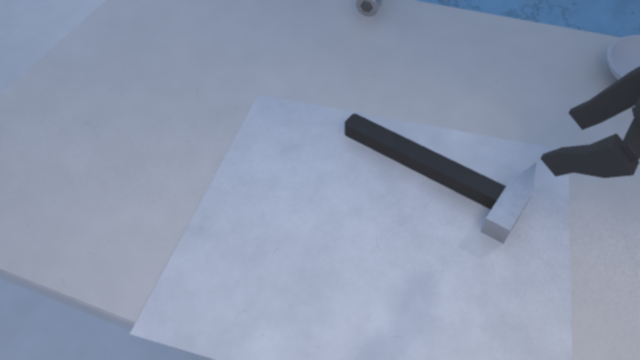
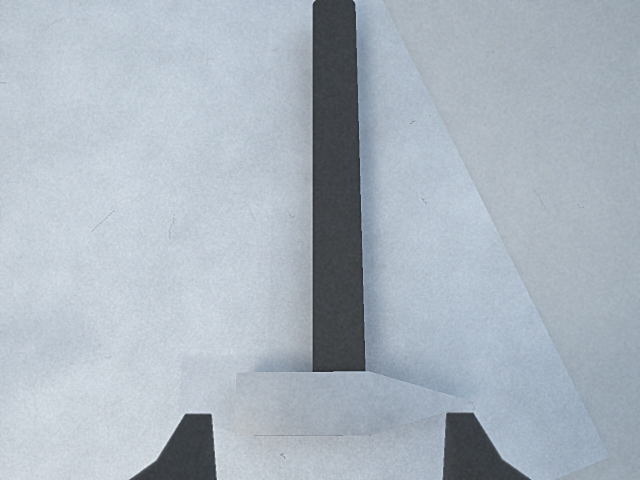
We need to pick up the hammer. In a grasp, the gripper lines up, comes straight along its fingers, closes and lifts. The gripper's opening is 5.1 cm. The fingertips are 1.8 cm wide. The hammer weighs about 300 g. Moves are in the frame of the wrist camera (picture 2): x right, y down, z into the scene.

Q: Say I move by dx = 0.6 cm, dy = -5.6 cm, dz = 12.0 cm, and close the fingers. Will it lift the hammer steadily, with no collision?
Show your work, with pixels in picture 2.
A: Open fingertips: (279, 217) and (400, 215)
Their height above the table: 1.0 cm
Way in: clear.
The fingers overlap it by 1.5 cm from their tips.
Width at the pads: 1.9 cm
Once gripped, the pads press on it head-on.
Weight: about 300 g
Center of mass: (331, 374)
The pads can hold that.
Answer: Yes.

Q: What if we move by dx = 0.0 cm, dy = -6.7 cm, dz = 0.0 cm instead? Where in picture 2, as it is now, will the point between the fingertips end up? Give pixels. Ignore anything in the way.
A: (329, 149)

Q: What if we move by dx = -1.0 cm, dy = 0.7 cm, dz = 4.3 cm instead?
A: (293, 423)

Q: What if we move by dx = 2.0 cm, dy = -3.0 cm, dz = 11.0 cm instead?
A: (374, 280)

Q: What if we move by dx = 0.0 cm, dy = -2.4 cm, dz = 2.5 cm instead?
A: (327, 323)

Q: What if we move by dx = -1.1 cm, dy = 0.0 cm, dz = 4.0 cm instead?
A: (290, 400)

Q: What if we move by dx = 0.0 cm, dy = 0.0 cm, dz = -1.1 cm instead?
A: (329, 468)

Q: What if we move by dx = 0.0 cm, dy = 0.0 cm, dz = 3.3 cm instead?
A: (327, 407)
